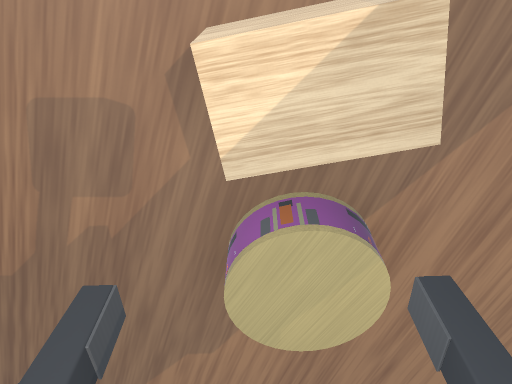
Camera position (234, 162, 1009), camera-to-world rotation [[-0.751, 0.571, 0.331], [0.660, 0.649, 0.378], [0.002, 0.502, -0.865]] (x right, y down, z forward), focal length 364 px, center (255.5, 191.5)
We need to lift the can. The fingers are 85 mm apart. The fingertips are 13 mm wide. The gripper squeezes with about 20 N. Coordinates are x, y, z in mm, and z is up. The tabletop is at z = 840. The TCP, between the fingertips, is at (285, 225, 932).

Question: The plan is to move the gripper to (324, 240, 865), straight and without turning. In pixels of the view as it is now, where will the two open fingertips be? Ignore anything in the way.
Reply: (139, 251) and (307, 247)

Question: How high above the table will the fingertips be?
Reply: 25 mm

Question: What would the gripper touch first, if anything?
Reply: The can

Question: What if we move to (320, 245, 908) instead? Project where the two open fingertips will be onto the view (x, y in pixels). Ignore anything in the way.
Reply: (127, 323) and (337, 317)

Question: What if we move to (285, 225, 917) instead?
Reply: (136, 265) and (393, 258)

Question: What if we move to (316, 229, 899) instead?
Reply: (108, 281) and (318, 275)

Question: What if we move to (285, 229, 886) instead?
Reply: (166, 221) and (374, 215)

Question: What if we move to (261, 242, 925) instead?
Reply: (222, 277) and (500, 269)

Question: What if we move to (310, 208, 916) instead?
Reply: (52, 272) and (301, 265)
